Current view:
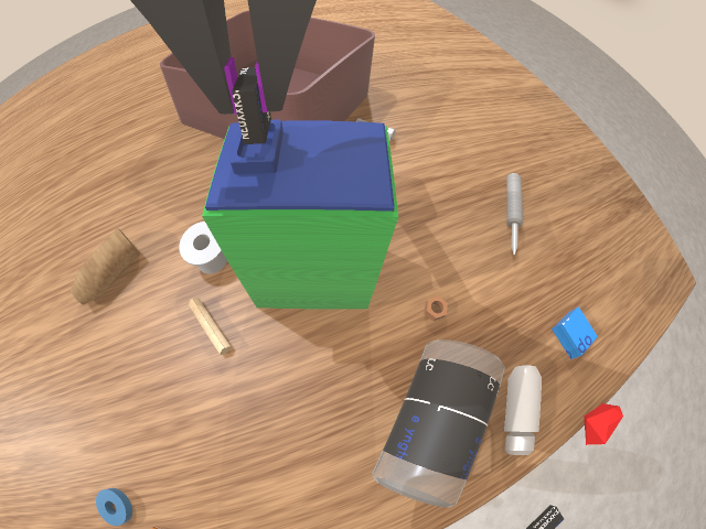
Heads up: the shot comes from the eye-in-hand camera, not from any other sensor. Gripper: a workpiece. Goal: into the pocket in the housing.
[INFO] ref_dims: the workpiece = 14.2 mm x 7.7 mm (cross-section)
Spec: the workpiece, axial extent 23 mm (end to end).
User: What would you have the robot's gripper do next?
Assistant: It's lined up and straight, so push it straight in.
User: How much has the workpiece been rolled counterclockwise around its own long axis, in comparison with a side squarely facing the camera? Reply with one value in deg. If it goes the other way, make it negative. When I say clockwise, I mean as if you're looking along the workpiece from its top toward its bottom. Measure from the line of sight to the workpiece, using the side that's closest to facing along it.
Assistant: -17
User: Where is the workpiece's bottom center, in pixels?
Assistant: (258, 131)
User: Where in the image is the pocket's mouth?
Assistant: (256, 139)
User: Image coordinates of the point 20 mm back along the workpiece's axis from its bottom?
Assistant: (249, 84)
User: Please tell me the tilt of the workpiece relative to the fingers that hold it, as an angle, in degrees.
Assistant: 0 degrees
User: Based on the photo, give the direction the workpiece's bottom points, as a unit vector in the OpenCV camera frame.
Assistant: [-0.07, 0.44, 0.90]
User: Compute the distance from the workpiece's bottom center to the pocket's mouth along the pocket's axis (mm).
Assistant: 4.1 mm
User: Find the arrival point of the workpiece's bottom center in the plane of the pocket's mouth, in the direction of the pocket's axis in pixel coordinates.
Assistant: (259, 139)
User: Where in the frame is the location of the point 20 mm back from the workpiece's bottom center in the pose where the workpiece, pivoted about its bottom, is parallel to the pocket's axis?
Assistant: (249, 84)
